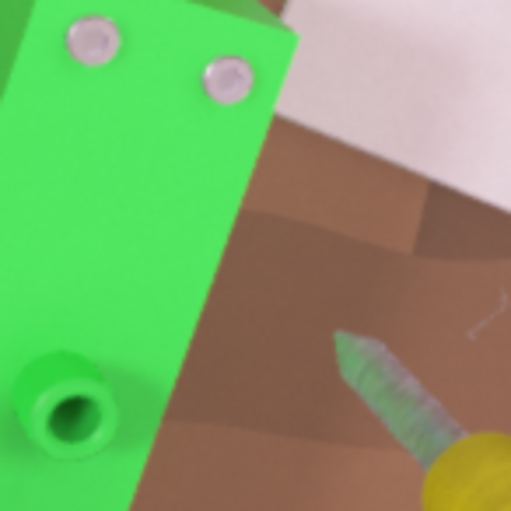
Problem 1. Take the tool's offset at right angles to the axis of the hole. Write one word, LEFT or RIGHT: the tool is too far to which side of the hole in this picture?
RIGHT
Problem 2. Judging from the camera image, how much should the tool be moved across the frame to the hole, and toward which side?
18 mm toward the left
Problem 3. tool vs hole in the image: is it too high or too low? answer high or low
high
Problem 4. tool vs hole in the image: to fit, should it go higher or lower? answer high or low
low
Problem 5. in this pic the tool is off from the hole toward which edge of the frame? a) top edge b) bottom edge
a
